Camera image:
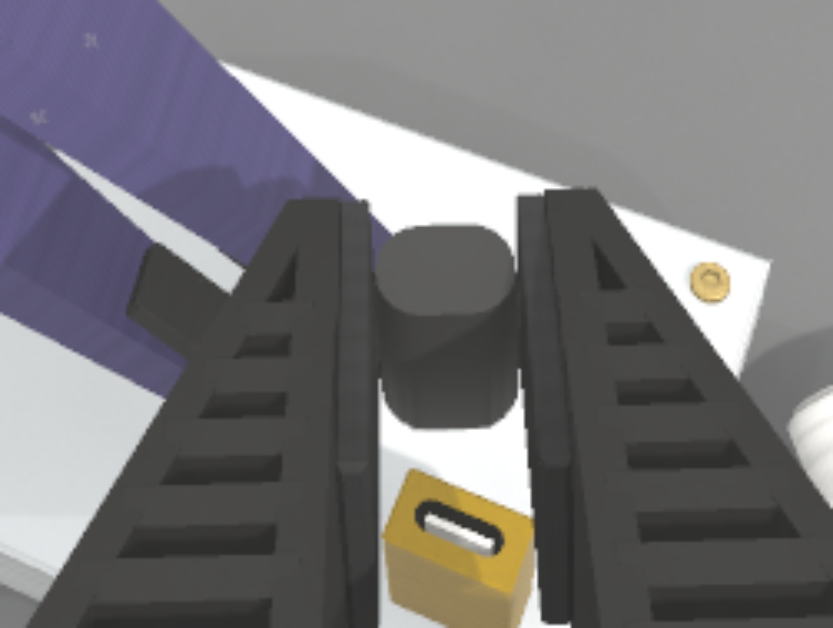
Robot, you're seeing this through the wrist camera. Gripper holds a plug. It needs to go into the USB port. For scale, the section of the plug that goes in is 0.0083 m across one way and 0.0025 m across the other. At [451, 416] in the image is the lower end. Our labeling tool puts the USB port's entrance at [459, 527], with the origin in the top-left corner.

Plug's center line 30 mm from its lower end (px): [445, 269]

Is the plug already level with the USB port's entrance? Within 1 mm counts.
No
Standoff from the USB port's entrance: 20 mm
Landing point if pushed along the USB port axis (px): [455, 498]

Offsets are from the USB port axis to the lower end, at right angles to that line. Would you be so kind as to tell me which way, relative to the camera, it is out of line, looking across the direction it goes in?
Away from the camera

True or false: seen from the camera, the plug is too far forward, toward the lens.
False

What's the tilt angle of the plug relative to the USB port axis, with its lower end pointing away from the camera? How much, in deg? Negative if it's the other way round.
1

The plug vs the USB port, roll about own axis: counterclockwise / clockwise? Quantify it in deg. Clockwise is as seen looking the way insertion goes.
Counterclockwise, 24°

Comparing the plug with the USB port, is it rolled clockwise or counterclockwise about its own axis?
Counterclockwise
